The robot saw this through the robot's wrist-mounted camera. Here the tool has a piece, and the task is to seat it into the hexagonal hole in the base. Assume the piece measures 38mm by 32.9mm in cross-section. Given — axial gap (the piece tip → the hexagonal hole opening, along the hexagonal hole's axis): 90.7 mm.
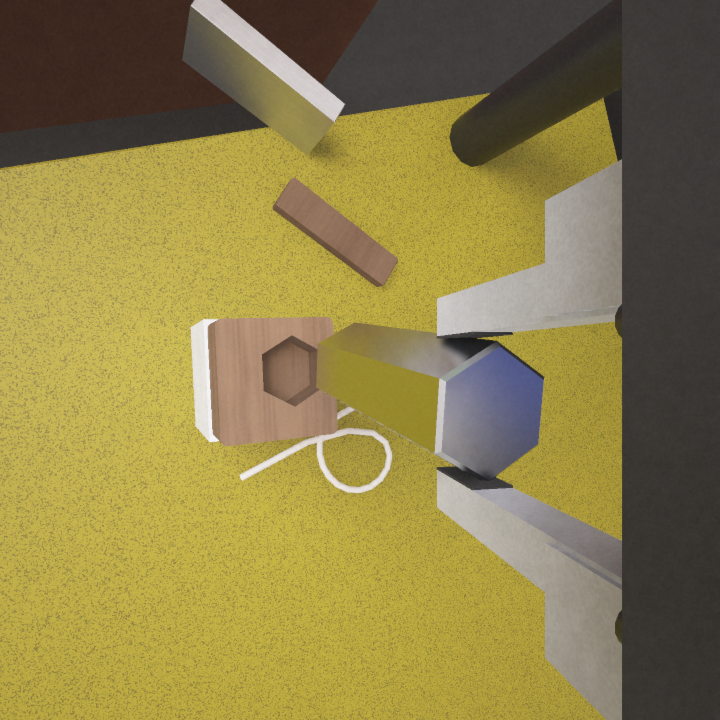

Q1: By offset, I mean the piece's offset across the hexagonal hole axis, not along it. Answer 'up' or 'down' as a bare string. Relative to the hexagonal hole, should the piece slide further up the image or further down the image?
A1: down

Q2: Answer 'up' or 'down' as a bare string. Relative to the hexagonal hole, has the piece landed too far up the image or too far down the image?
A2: up

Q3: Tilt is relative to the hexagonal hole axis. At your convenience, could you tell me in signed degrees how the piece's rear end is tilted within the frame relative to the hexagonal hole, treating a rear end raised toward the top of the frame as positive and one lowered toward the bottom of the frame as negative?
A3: -7°

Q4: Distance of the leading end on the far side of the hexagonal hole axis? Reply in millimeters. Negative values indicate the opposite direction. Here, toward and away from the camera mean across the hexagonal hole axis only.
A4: -0.2

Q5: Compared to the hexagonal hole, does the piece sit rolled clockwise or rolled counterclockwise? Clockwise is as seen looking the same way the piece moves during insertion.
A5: clockwise

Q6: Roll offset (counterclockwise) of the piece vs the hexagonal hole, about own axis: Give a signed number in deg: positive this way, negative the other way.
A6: -3

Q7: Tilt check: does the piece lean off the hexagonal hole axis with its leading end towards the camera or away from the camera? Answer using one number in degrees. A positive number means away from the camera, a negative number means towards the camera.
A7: 1

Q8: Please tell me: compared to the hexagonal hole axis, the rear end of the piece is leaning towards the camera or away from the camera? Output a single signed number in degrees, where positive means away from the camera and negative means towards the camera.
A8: -1
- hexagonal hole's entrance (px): [293, 371]
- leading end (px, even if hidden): [351, 365]
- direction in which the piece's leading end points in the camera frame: [-0.38, -0.12, 0.92]
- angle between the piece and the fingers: 12 degrees
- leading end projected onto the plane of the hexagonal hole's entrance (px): [293, 363]
